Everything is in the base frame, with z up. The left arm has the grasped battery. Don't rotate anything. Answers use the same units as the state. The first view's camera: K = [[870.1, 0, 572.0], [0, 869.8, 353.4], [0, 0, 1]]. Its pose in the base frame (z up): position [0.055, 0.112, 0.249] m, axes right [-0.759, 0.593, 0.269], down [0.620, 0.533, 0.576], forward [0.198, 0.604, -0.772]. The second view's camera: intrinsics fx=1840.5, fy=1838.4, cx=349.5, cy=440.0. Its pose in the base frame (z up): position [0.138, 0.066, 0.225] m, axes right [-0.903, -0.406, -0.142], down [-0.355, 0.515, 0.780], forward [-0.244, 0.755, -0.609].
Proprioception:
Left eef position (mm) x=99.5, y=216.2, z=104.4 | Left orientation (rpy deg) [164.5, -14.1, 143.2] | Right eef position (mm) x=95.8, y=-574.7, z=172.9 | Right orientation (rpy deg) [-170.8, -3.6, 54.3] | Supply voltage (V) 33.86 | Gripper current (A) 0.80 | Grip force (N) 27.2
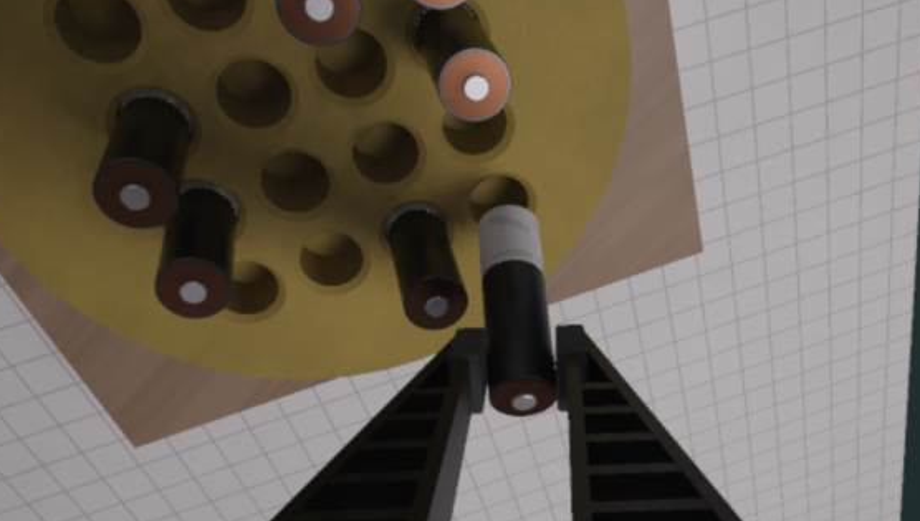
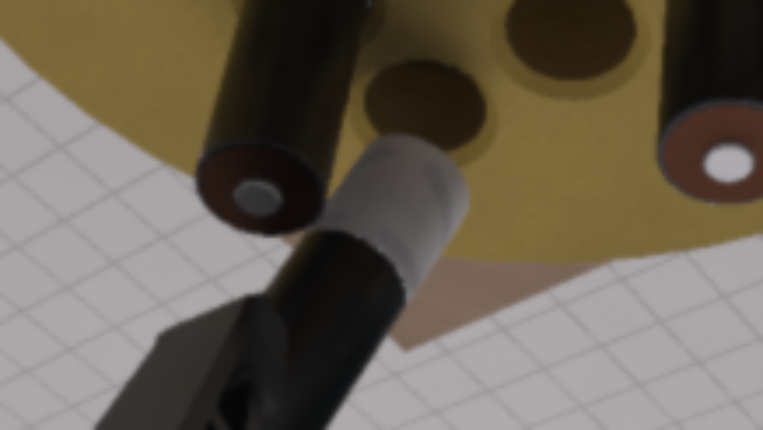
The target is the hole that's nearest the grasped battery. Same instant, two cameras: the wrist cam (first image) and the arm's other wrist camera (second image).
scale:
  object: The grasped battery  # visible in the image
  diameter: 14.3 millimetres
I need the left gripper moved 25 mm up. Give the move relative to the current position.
x=0.0, y=0.0, z=25.0
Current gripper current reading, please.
0.80 A
